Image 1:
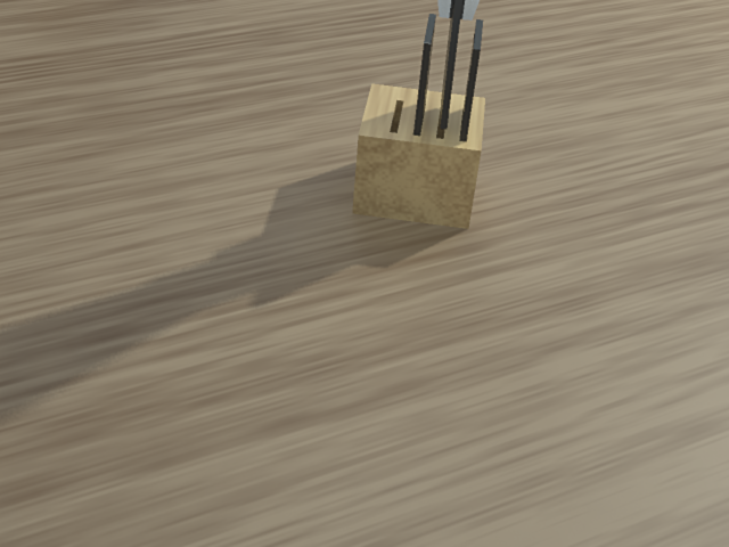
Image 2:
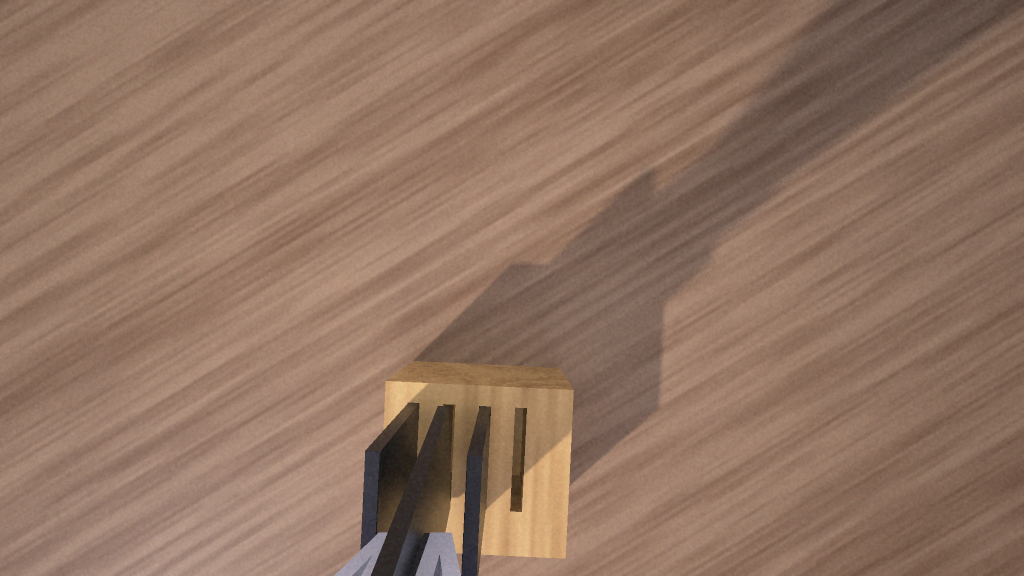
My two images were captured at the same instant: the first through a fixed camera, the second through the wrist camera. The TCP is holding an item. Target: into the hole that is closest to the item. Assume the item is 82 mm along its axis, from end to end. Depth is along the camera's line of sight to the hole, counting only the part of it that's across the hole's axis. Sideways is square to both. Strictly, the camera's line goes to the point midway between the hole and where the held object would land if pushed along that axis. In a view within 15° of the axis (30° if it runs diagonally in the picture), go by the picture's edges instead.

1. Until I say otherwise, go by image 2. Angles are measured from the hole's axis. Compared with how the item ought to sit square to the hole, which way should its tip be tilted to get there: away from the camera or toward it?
Away from the camera
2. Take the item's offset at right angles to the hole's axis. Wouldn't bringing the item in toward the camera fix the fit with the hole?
No
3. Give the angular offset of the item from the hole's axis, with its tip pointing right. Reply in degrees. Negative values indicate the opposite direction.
-2.6
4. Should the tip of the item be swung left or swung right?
It should be swung right.
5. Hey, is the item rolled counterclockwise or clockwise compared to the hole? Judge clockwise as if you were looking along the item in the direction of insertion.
counterclockwise
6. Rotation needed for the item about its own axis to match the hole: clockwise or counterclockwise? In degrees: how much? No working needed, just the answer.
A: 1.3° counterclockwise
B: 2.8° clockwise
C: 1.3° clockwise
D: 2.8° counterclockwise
B
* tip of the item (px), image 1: (443, 115)
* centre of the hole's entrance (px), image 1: (442, 121)
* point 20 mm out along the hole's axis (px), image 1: (446, 86)
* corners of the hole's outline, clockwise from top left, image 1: (440, 105), (448, 106), (443, 139), (435, 138)
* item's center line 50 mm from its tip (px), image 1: (455, 18)
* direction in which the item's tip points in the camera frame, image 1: [-0.07, 0.85, 0.53]
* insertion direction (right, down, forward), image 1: [-0.07, 0.78, 0.62]
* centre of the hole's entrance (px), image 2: (446, 456)
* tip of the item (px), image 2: (444, 457)
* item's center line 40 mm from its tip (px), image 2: (424, 529)
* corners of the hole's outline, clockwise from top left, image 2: (443, 404), (455, 404), (450, 508), (438, 508)
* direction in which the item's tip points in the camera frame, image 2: [-0.01, -0.11, 0.99]
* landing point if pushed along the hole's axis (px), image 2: (445, 452)
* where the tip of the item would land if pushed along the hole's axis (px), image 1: (442, 123)
